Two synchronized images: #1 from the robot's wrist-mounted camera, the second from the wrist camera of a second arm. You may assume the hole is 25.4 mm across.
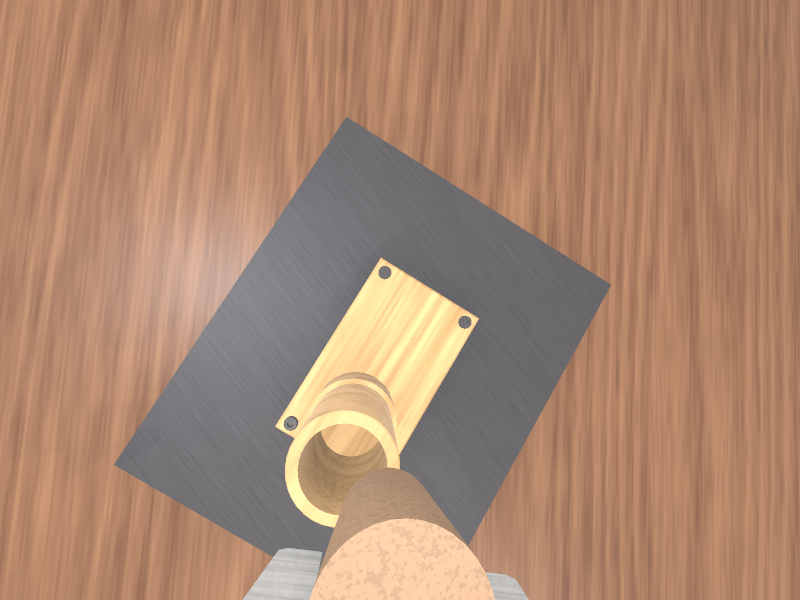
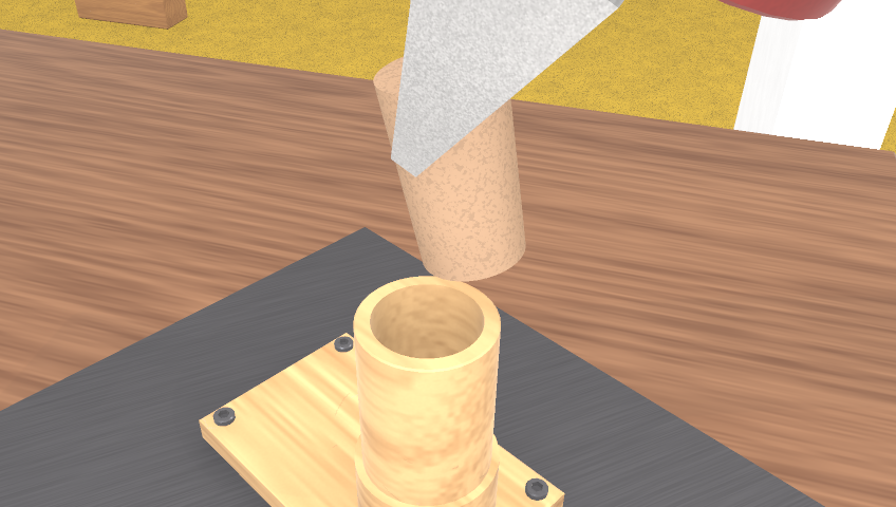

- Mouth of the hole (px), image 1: [343, 469]
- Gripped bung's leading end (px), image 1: [387, 517]
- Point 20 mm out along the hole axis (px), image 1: [335, 506]
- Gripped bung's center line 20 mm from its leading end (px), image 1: [392, 553]
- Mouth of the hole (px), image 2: [427, 319]
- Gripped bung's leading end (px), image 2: [473, 251]
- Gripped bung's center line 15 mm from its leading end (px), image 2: [462, 192]
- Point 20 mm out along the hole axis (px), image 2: [427, 245]
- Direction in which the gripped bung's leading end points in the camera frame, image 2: [0.17, 0.83, 0.53]
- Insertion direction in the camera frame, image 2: [-0.02, 0.81, 0.58]
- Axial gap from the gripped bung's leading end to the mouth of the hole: 11.6 mm
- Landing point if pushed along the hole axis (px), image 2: [472, 291]
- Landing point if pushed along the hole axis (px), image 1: [385, 495]
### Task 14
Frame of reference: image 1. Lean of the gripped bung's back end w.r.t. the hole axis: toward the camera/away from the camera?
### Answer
Toward
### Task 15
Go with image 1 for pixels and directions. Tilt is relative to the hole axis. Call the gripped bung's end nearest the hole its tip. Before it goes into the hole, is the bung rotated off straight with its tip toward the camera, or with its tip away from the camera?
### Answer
It's rotated with its tip away from the camera.
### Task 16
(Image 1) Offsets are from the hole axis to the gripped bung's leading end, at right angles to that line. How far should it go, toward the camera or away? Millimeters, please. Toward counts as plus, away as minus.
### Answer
+7.0 mm
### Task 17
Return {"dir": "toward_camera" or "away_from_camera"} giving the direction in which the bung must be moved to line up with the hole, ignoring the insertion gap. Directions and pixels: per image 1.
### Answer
{"dir": "toward_camera"}
